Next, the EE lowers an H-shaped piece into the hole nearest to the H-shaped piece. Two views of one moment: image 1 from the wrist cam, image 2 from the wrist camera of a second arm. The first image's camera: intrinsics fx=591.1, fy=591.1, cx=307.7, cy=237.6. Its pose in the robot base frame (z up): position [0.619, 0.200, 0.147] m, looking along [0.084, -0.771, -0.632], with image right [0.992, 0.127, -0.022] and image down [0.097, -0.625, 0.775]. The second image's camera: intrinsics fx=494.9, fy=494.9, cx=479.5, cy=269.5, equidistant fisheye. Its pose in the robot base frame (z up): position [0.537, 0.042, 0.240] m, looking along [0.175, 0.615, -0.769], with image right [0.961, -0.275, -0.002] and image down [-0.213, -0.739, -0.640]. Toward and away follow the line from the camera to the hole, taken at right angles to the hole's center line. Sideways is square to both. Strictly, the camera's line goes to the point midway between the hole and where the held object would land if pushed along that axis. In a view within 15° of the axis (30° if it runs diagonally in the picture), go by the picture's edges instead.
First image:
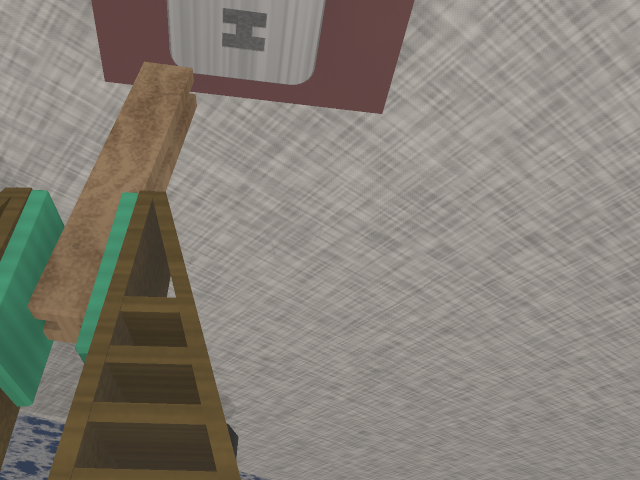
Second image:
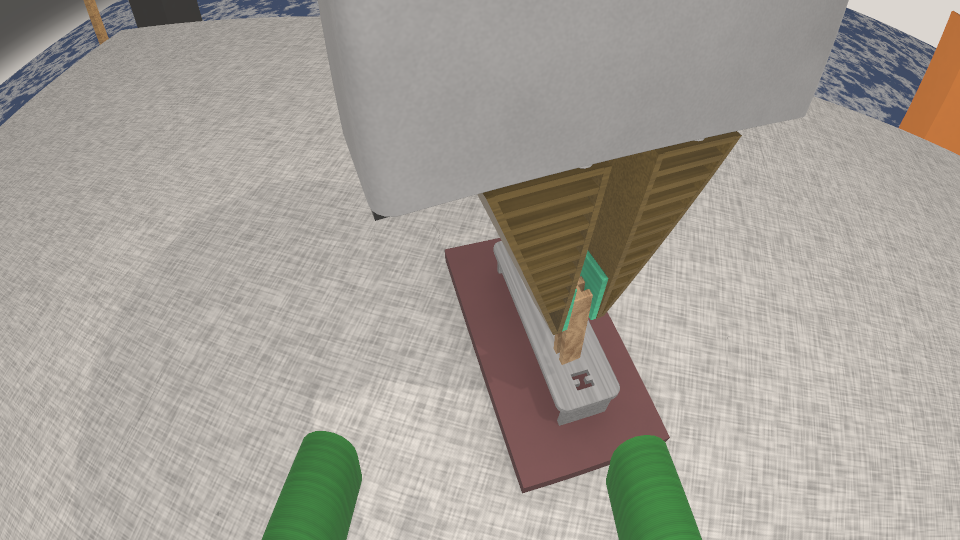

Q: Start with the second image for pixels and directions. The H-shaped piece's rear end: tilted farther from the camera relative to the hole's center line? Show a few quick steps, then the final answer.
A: If it were straight, the H-shaped piece would be seen about 31° from end-on
It's seen about 26° from end-on
Its rear end leans 31 - 26 = 5° closer to the camera, so its tip points farther from the camera
So: no

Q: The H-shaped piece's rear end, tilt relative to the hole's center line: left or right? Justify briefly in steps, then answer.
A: Tip at x=566, y=353
30 mm back along its center line: x=571, y=318
If it were straight, that would be at x=577, y=313
The difference has a component of 4.0 px left
At about 2.65 px/mm, that's 4.0 / 2.65 = 1.5 mm
Its rear end leans asin(1.5 / 30) = 3° that way, so its tip points right
So: left

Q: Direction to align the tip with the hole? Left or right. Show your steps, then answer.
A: Tip at x=566, y=353, hole at x=582, y=379
Gap along the axis ≈ 24.8 mm
Pushed straight in, it lands at x=559, y=380
Its miss has a component of 22.3 px left
Scale that way ≈ 2.11 px/mm
Offset = 22.3 / 2.11 = 10.6 mm
So: right

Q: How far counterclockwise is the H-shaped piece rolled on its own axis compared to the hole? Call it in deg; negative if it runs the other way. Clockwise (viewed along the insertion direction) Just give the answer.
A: 4

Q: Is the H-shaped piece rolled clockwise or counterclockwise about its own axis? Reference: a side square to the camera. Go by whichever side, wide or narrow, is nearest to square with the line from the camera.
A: counterclockwise
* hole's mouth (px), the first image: x=244, y=30
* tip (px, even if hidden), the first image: x=172, y=83
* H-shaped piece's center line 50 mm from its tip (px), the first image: x=69, y=327
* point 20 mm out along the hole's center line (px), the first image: x=234, y=88
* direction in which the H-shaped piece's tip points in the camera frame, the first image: [0.13, -0.79, 0.60]
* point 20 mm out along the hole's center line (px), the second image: x=590, y=358
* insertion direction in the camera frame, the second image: [0.00, 0.64, 0.77]
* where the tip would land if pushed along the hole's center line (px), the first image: x=192, y=9

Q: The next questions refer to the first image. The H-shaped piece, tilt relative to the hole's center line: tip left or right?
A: right
